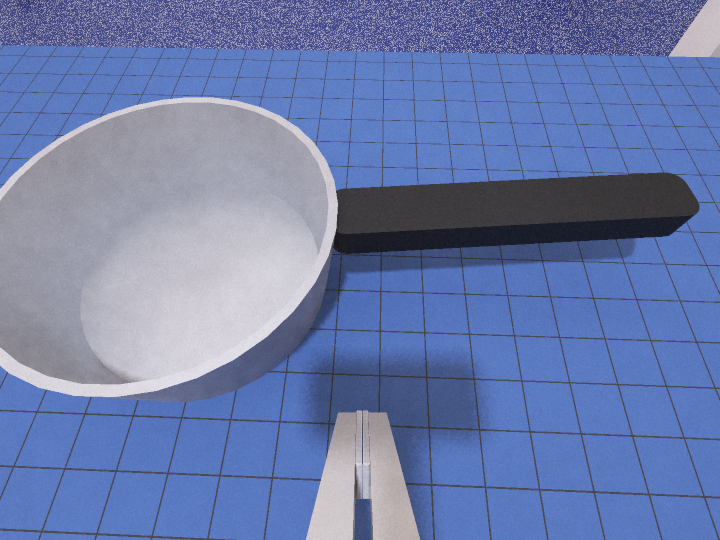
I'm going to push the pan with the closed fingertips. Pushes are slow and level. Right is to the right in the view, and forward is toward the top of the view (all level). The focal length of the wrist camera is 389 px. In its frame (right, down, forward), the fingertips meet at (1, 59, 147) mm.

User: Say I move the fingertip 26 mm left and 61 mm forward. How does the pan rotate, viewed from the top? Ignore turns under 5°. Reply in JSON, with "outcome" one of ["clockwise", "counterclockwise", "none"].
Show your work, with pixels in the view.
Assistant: The push goes from (362, 424) to (305, 281).
In the view, it goes mostly up.
The center of mass is at (216, 254). Projected to the push's height, it's at (225, 268).
The push's line passes right of the center of mass.
Pushing up, right of the center of mass, turns it counterclockwise.
Answer: {"outcome": "counterclockwise"}

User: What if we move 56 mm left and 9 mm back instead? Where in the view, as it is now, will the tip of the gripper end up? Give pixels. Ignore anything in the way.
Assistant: (210, 450)
